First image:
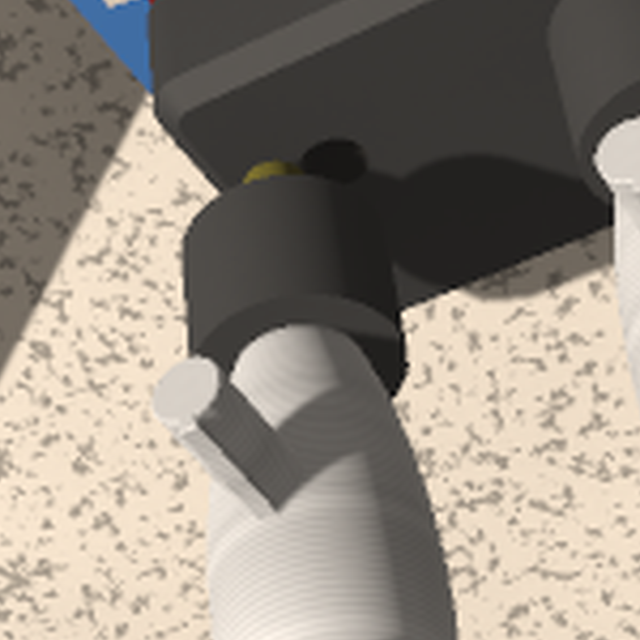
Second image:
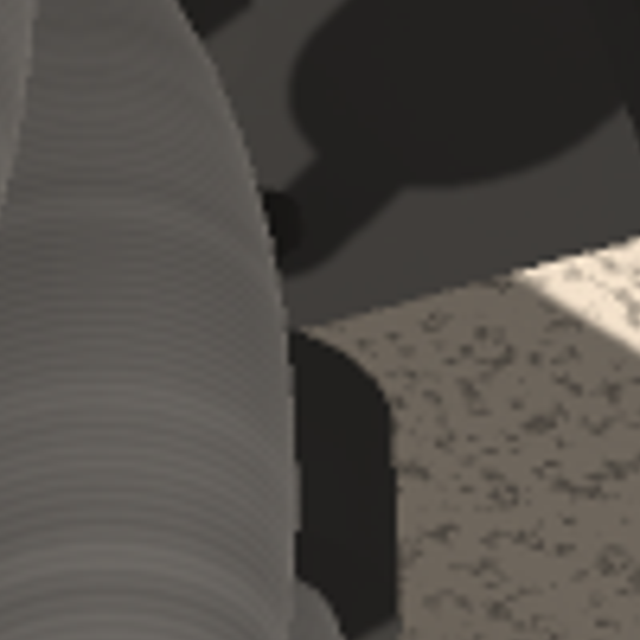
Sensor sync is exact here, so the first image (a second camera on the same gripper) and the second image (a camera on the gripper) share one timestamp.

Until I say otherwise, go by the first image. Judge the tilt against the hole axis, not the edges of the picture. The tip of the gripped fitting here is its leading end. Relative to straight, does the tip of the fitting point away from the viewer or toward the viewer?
away
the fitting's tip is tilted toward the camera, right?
no
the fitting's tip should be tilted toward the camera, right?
yes
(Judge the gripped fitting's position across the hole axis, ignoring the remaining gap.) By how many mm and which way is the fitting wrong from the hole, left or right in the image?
3.8 mm left
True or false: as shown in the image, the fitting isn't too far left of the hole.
False
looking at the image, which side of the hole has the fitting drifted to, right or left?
left
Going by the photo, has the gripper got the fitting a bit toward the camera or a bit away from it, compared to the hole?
A bit toward the camera, 0.6 mm.
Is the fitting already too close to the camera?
Yes
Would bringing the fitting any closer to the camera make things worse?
Yes
